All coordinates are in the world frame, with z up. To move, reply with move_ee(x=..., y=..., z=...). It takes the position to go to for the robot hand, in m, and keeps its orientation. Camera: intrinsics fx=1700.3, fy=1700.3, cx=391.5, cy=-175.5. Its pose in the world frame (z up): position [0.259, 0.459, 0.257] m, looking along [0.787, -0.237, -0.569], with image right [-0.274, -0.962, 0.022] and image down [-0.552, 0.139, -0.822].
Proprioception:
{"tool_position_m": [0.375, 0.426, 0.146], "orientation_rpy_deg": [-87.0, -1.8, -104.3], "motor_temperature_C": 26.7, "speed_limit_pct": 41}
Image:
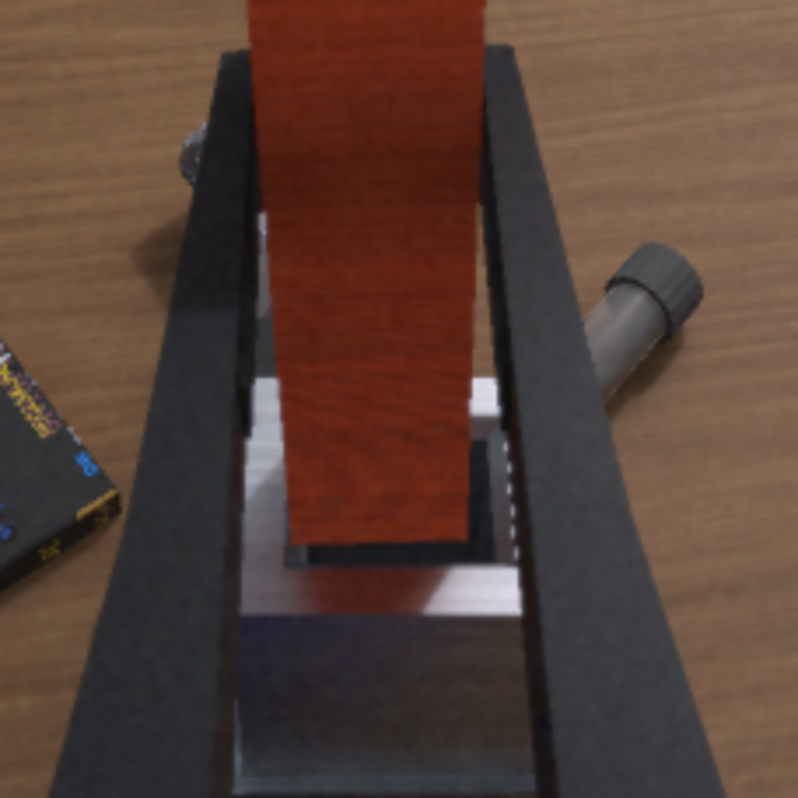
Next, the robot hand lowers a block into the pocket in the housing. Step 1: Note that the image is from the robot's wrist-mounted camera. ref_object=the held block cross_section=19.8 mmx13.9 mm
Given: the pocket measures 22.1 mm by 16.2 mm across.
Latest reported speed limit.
41%
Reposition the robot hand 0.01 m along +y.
move_ee(x=0.375, y=0.436, z=0.146)
